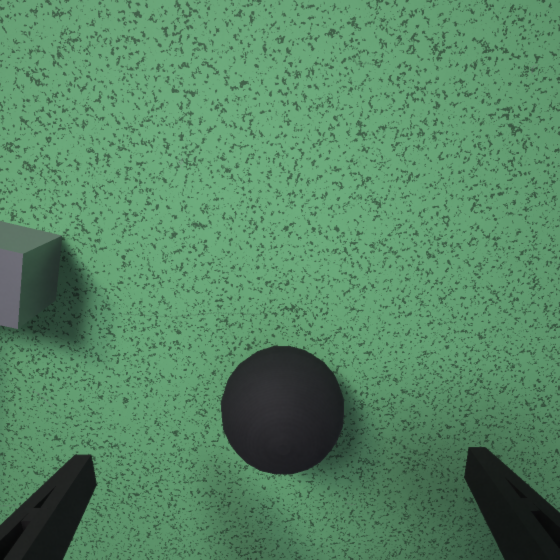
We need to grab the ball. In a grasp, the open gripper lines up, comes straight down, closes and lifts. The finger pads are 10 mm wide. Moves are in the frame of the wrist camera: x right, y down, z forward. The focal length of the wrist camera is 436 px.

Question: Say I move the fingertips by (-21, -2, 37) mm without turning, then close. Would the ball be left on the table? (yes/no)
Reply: no
